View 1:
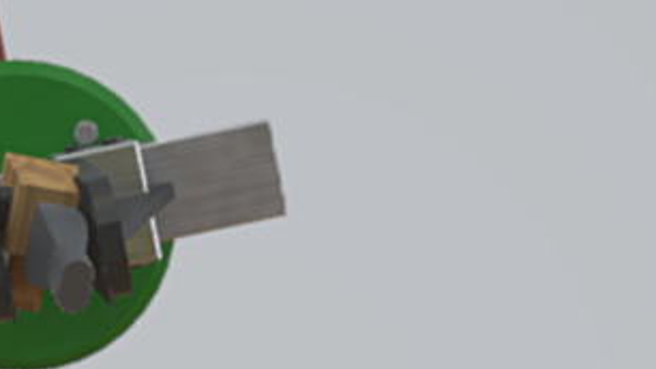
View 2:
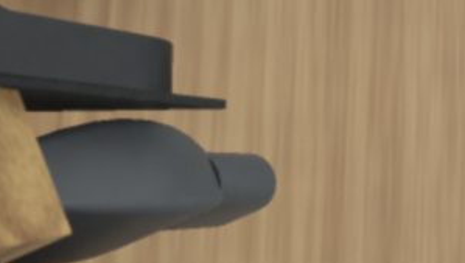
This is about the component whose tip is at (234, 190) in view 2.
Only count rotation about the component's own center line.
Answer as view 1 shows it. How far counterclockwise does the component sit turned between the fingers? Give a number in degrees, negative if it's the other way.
-23

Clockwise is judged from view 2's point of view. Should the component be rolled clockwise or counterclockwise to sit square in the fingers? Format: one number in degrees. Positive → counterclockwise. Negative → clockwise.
-23

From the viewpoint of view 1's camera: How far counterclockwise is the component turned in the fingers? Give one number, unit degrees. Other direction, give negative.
-23
